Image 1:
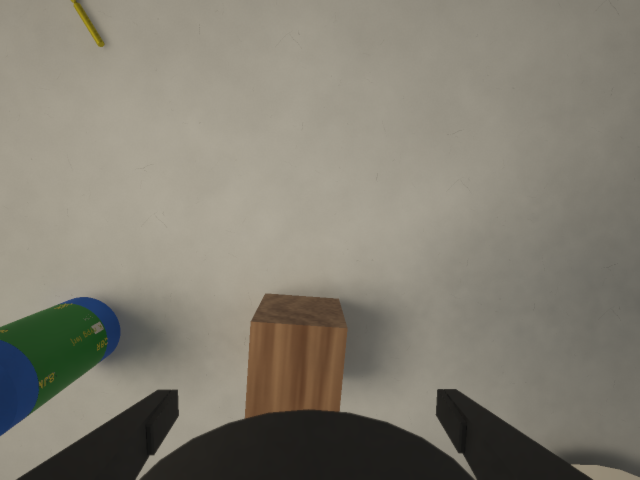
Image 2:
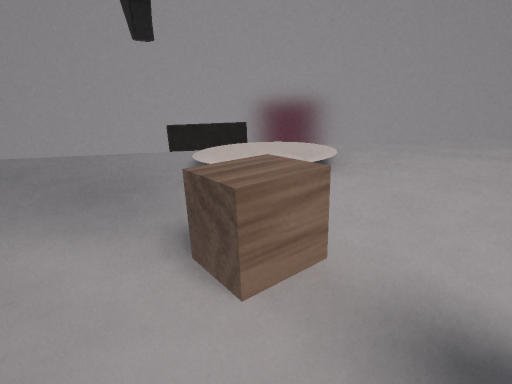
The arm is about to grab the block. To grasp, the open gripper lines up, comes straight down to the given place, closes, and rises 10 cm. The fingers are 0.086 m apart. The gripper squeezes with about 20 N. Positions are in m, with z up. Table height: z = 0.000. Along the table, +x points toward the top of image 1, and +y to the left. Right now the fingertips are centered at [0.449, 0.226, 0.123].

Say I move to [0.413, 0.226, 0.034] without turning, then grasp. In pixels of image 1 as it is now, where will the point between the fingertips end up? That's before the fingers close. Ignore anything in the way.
[310, 369]

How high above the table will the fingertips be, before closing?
0.034 m

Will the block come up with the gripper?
Yes.

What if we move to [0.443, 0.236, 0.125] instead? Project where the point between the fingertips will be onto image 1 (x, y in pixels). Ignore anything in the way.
[280, 425]

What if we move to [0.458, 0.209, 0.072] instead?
[344, 320]
